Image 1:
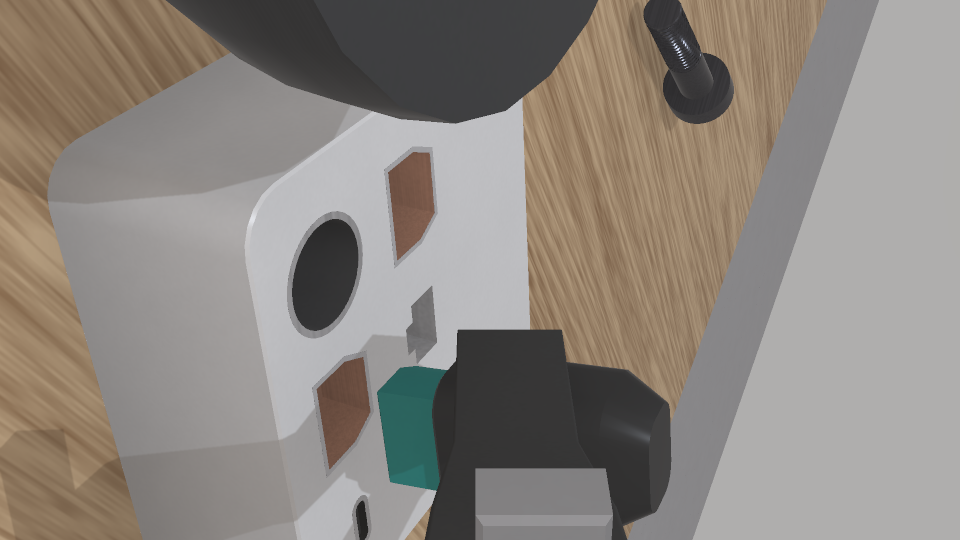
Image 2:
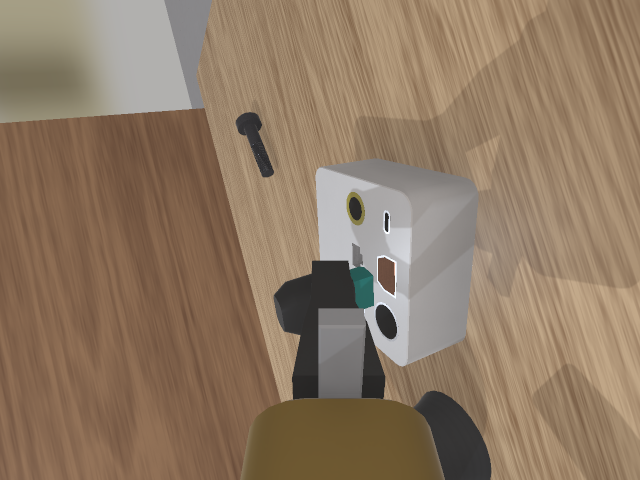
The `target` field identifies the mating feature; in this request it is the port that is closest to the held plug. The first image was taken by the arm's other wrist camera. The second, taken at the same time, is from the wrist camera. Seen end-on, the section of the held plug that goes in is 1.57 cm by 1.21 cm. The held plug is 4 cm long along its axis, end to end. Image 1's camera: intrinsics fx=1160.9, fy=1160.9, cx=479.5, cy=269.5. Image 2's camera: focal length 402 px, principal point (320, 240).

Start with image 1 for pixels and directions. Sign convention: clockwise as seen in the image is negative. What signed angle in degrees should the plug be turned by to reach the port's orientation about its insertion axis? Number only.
6
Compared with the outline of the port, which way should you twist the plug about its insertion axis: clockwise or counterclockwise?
Twist it counterclockwise.
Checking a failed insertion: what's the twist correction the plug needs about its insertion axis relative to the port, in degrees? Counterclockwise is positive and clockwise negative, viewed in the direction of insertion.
6°
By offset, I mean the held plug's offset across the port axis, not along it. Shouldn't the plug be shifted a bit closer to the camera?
No
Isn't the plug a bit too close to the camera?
Yes
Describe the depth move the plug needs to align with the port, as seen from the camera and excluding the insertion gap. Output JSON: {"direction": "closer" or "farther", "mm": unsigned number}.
{"direction": "farther", "mm": 1}
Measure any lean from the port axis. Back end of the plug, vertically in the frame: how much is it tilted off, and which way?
7°, up
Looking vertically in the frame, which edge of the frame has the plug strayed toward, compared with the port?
The top edge
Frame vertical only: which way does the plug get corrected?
Toward the bottom
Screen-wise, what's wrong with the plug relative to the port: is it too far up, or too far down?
It's too far up on the screen.
